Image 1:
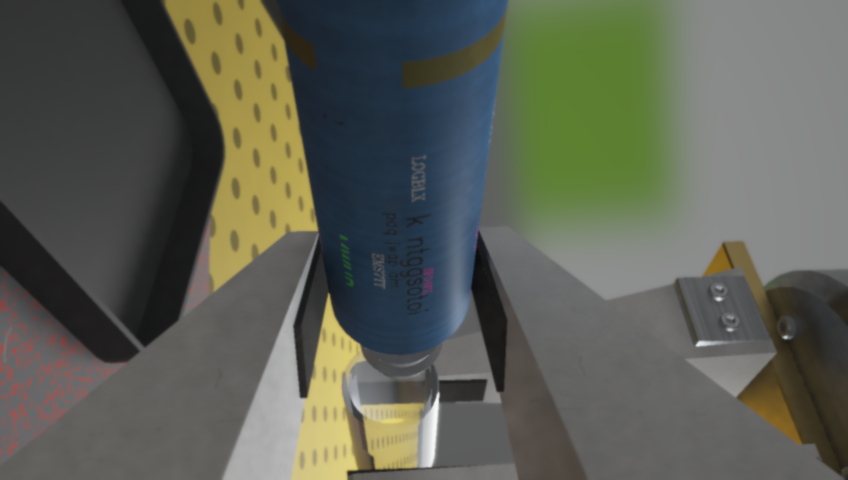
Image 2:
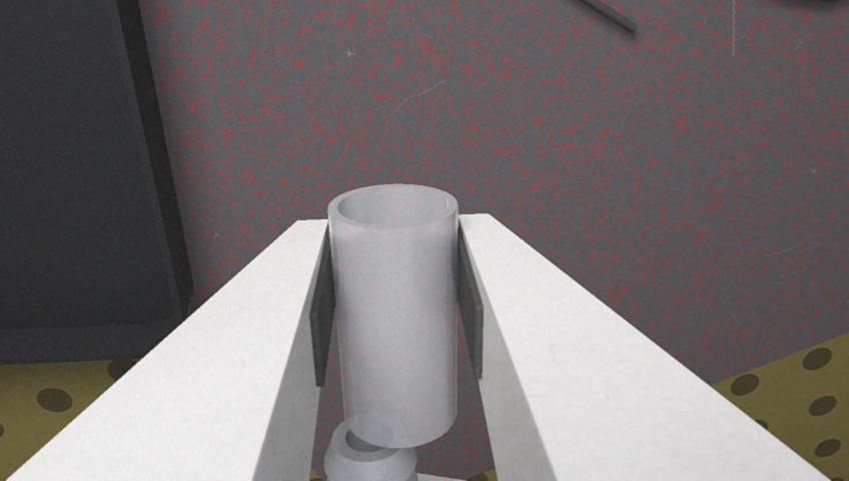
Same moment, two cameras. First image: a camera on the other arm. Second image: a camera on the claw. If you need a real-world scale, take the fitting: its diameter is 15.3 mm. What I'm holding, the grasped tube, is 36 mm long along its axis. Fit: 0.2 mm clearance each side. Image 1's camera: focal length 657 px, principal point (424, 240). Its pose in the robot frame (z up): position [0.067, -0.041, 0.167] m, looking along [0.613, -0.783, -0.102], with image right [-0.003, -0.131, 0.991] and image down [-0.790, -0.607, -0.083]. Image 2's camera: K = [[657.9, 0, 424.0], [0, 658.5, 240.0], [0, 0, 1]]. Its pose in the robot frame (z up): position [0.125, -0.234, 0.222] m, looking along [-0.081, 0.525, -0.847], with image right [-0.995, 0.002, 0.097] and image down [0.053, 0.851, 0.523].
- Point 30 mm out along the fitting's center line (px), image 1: (403, 414)
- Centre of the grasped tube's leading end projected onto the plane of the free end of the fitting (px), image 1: (390, 376)
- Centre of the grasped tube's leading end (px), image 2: (400, 411)
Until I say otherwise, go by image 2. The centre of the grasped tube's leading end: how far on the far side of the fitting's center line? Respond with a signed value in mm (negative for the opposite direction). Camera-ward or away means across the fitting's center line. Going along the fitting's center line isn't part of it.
2
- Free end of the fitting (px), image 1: (401, 350)
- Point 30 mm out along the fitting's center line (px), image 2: (359, 268)
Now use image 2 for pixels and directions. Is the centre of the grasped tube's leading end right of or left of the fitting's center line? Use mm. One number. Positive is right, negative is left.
5
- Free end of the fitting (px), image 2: (369, 436)
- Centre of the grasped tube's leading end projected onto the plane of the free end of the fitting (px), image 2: (401, 425)
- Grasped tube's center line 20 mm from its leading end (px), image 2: (396, 302)
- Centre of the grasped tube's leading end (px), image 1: (390, 382)
